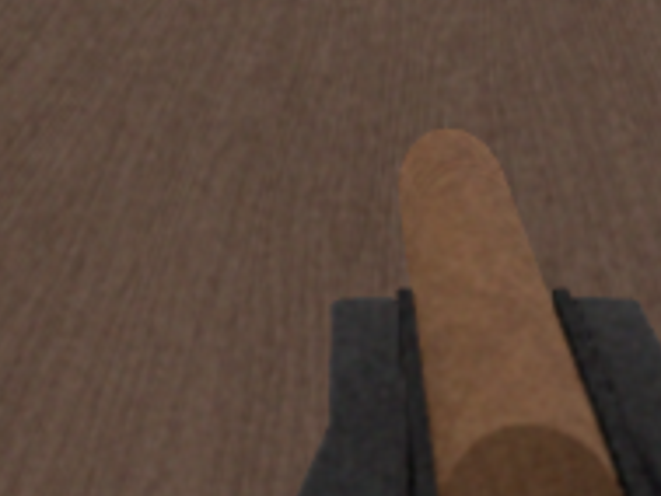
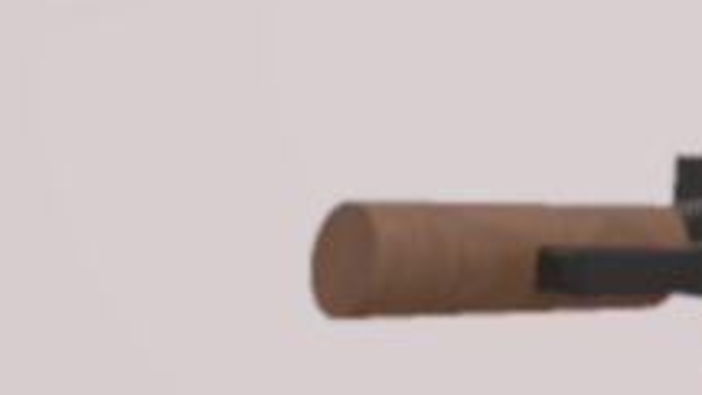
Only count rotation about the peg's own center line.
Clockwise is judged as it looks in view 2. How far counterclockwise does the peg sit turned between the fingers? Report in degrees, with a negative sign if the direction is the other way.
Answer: -15
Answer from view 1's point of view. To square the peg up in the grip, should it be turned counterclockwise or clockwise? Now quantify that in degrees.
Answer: clockwise, 15 deg
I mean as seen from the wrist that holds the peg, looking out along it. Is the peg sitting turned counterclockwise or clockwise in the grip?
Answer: counterclockwise
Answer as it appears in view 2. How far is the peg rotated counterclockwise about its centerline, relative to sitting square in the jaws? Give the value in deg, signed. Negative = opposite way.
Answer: -15
